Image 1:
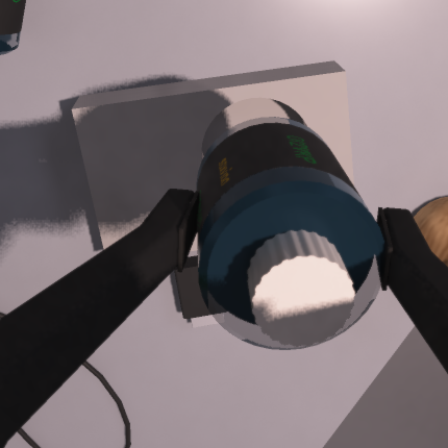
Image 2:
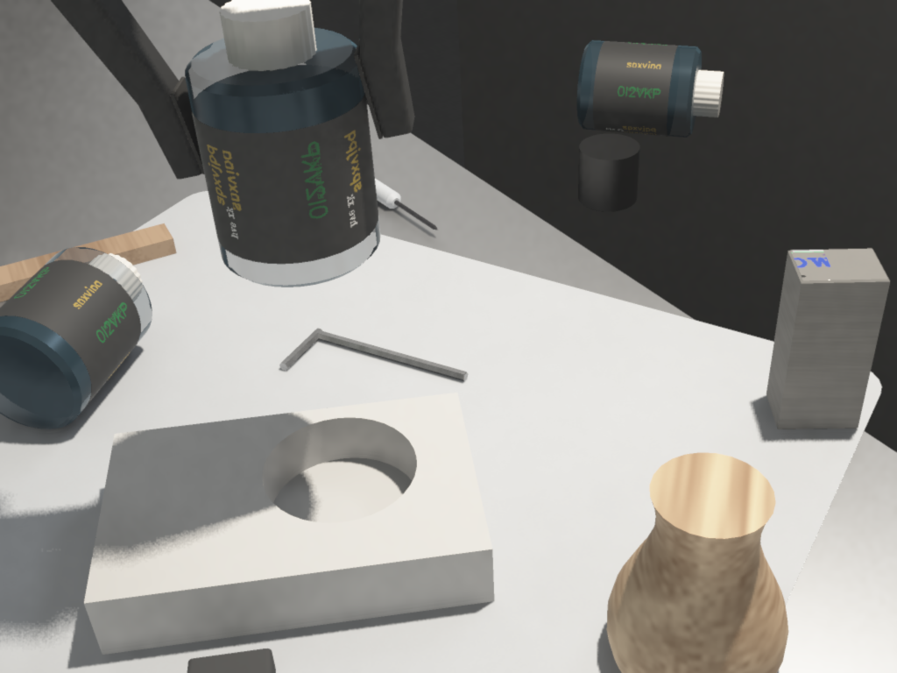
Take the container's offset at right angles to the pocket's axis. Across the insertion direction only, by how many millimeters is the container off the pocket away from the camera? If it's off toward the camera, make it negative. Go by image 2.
+14.8 mm

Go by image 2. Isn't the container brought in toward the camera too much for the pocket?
No

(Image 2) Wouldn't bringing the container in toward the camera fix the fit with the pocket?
Yes

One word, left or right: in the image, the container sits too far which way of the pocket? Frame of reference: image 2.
left
